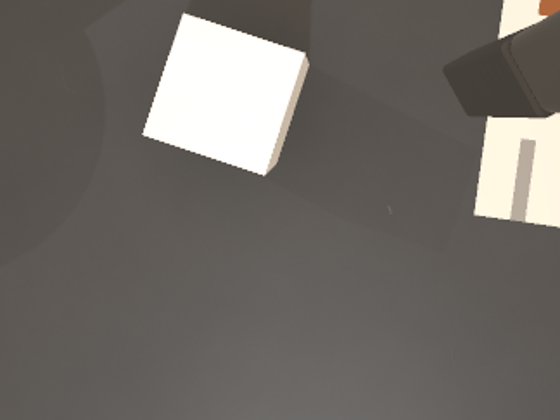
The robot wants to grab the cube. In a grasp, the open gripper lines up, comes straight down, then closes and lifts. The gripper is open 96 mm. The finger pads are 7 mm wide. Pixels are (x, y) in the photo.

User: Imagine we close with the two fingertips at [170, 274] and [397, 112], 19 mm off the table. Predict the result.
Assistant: The fingers miss it, and close on air.
